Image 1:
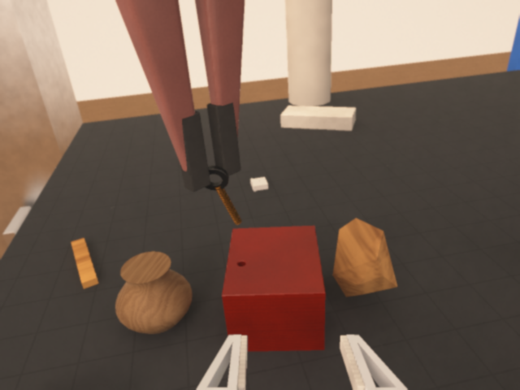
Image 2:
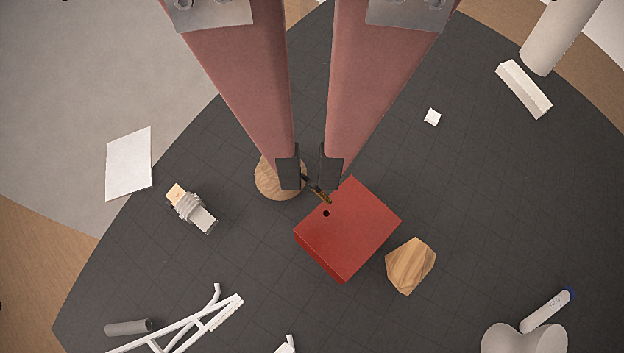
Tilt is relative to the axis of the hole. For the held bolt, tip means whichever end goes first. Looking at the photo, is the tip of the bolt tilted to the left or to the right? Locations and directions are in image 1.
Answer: To the right.
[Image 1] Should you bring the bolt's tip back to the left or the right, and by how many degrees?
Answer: The left, 16.2°
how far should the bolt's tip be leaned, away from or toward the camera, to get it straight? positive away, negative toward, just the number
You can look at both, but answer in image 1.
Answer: -13.5°
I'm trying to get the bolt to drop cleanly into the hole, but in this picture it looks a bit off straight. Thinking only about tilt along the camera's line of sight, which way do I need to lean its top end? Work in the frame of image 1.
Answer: Away from the camera
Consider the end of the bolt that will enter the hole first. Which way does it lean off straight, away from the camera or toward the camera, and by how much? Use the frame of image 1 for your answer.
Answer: Away from the camera, 13.5°
